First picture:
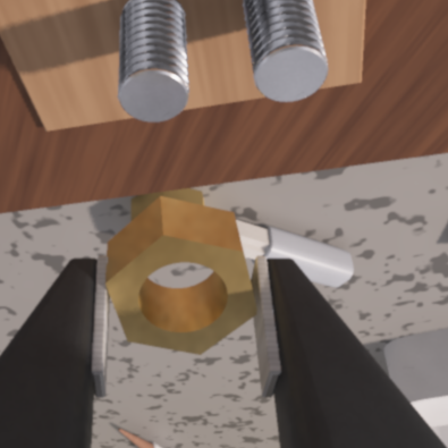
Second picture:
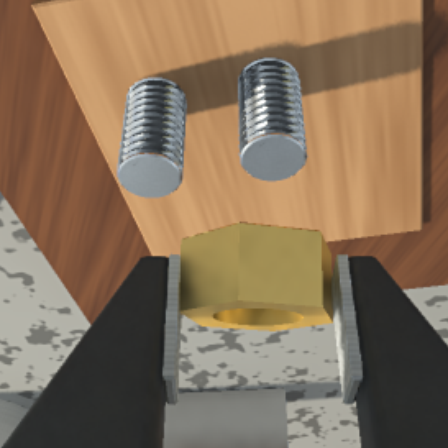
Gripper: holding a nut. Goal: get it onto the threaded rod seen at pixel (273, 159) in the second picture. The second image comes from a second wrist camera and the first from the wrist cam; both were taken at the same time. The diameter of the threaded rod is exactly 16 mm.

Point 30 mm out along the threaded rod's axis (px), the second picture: (279, 265)
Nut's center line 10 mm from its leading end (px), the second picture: (257, 298)

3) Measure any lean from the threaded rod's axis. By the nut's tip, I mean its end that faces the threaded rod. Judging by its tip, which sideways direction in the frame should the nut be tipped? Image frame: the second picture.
Left

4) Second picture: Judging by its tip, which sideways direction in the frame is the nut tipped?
Right
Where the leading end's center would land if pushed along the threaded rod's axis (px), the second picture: (253, 123)

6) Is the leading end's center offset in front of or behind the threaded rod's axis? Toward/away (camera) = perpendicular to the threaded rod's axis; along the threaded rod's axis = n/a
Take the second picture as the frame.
In front

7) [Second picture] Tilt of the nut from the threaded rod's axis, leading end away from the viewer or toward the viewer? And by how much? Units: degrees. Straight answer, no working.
Toward, 21°

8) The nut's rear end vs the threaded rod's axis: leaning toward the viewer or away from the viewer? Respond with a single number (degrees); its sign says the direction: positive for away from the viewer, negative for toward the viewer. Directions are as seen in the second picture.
21
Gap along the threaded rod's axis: 33.7 mm
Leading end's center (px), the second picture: (258, 245)
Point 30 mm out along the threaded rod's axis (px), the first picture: (154, 207)
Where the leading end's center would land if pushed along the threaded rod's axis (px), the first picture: (174, 134)
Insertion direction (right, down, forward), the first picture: [0.00, -0.80, 0.60]
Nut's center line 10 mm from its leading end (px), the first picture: (181, 286)

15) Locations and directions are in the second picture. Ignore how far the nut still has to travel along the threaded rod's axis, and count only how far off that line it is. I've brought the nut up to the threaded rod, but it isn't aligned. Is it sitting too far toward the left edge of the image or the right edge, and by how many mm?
The left edge, 4.0 mm

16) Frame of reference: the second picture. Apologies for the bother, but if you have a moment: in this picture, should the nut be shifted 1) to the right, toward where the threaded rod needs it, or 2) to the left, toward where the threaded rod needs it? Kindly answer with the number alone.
1
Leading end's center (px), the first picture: (178, 255)
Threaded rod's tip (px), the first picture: (153, 98)
